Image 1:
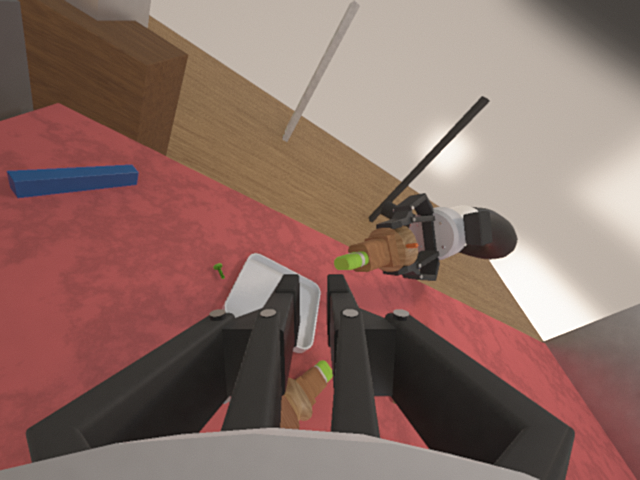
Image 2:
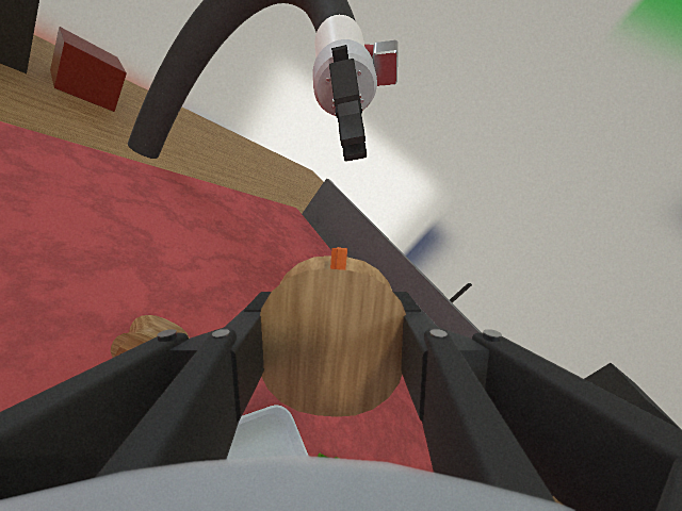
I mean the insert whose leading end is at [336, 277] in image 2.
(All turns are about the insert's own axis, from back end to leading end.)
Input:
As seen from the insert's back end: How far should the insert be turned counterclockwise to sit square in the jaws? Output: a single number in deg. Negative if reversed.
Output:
5
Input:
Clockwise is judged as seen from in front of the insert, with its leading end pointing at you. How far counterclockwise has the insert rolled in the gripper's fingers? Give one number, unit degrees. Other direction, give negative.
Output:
5
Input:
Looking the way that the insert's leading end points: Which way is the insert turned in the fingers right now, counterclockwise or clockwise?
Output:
clockwise
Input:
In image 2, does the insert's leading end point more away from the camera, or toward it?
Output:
away
